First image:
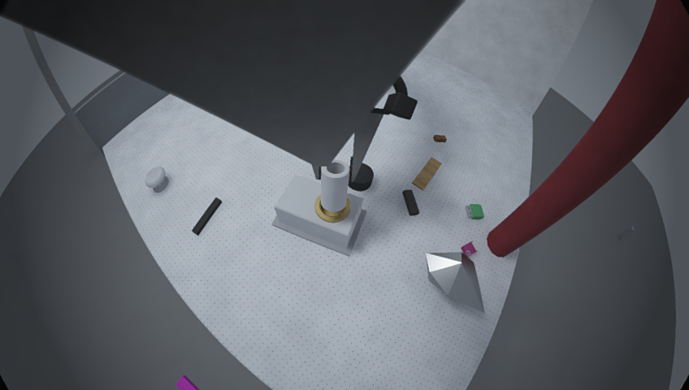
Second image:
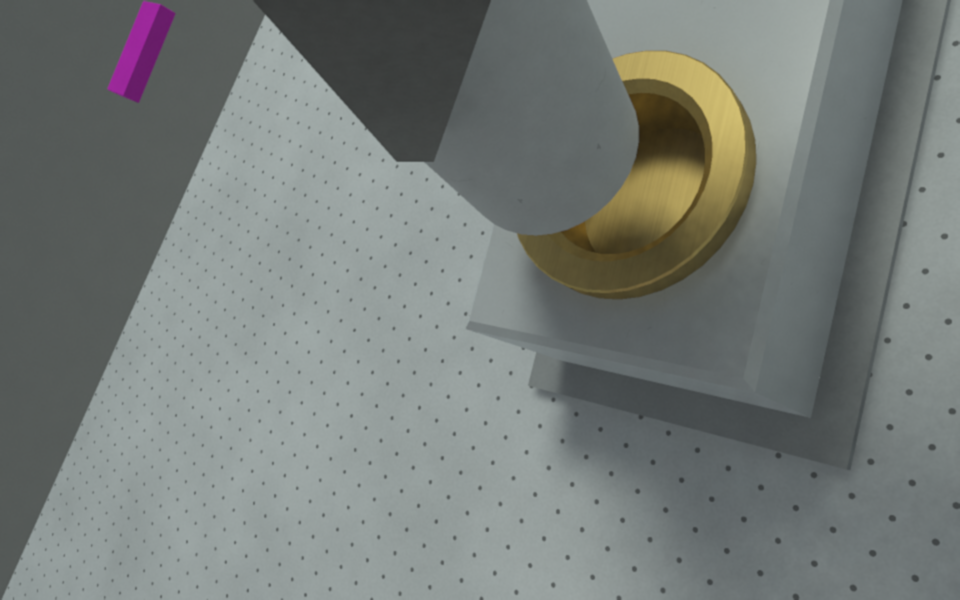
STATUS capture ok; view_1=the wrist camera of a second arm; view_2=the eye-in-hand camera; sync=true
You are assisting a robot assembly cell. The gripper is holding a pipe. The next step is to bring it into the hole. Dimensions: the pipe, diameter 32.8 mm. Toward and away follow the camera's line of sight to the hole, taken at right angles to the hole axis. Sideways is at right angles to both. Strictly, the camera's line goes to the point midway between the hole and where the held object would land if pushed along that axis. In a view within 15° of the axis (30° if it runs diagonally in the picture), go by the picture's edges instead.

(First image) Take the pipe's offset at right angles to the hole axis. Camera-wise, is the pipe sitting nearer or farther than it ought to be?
nearer
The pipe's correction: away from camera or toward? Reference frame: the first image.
Away from the camera.
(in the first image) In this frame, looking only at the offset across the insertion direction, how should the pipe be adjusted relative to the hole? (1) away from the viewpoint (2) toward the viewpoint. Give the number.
1
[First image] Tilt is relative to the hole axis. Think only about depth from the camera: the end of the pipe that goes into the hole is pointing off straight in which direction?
Toward the camera
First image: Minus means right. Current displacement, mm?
-1.0 mm
